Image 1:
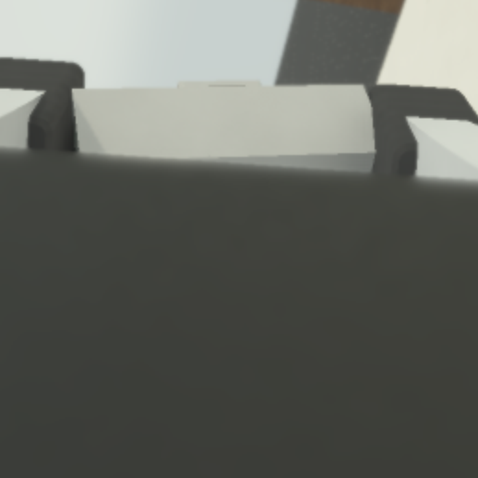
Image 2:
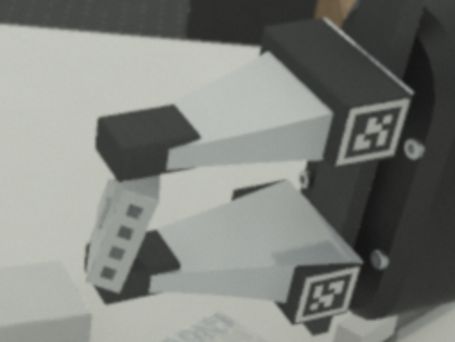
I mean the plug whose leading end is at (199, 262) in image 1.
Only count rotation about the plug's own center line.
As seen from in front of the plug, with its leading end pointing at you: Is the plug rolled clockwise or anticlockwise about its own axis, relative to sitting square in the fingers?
clockwise
